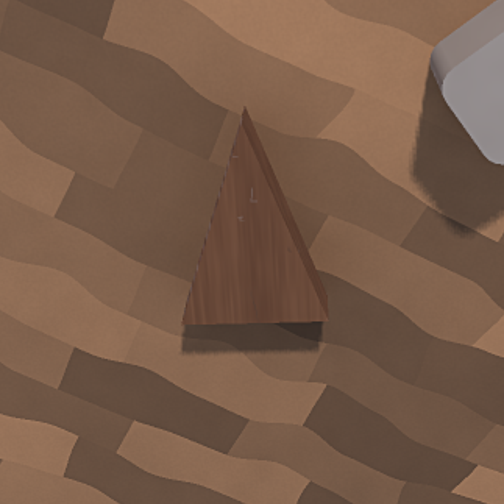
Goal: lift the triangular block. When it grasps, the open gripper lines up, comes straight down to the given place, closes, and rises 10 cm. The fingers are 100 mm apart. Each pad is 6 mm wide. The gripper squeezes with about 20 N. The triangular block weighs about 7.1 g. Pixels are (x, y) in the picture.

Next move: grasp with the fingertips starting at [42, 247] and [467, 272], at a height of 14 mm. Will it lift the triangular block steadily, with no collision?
No.
